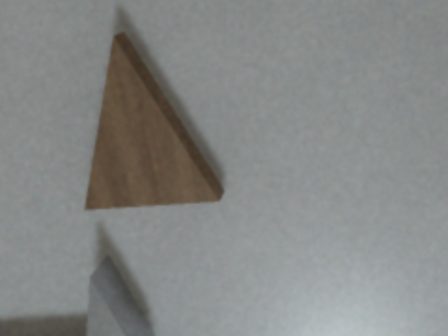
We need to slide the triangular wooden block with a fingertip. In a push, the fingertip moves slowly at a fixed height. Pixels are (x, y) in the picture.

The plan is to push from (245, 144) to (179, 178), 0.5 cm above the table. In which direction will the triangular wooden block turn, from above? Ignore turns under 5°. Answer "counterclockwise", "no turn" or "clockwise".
clockwise
